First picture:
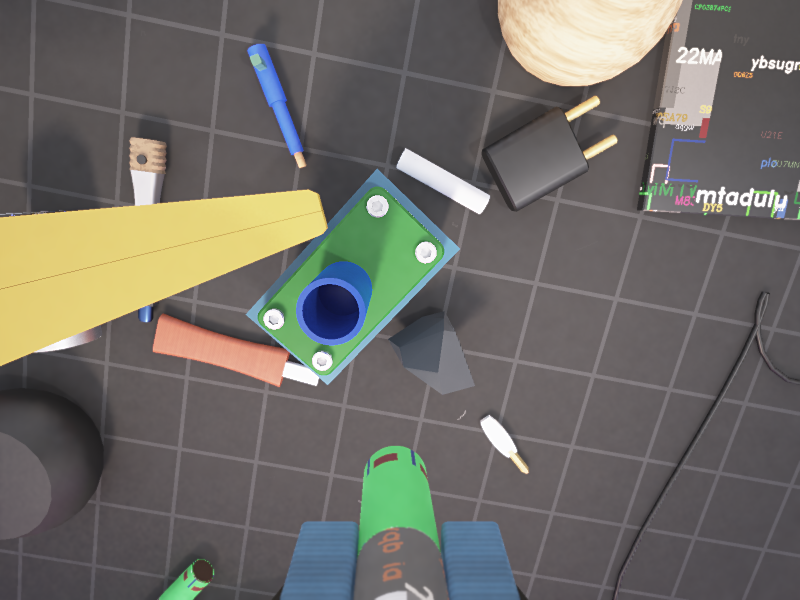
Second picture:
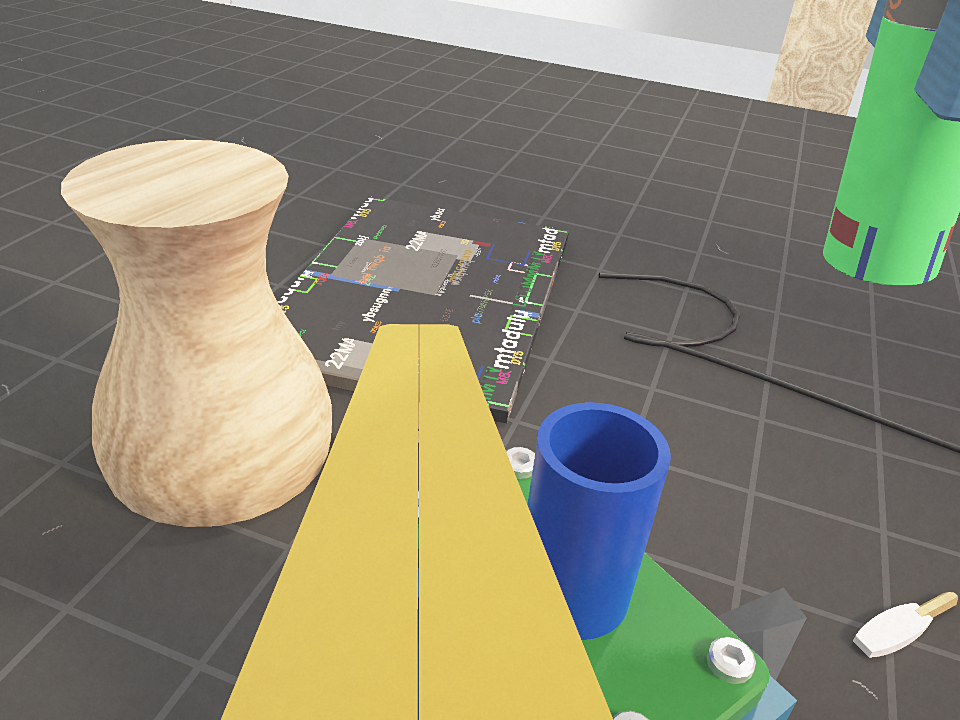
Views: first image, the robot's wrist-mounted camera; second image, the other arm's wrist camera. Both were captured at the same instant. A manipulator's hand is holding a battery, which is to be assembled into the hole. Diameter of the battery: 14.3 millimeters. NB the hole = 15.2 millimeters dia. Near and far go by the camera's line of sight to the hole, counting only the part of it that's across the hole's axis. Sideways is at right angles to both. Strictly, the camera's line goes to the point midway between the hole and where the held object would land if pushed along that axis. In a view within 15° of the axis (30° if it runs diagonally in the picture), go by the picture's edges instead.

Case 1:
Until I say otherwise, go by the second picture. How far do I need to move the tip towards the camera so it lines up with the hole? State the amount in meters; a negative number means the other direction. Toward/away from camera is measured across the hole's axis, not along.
0.0247

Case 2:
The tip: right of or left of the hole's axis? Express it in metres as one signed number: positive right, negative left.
0.0270

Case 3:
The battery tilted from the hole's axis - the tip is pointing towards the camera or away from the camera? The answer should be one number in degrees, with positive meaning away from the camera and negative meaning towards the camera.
-1

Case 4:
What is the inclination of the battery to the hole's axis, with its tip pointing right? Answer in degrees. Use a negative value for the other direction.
5

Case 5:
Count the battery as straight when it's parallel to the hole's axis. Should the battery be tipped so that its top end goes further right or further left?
right
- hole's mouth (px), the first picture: (330, 312)
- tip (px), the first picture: (395, 474)
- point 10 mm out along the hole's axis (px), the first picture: (325, 322)
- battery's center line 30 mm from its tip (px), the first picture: (399, 564)
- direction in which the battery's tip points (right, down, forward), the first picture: [-0.03, -0.14, 0.99]
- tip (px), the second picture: (878, 263)
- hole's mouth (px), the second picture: (603, 444)
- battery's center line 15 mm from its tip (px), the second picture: (911, 154)
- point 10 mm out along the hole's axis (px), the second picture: (616, 387)
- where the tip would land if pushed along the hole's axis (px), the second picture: (819, 406)
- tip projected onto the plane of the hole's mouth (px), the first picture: (396, 423)

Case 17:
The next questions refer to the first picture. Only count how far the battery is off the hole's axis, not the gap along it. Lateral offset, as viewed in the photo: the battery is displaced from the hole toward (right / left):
Right

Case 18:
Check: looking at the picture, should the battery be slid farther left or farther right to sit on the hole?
Farther left
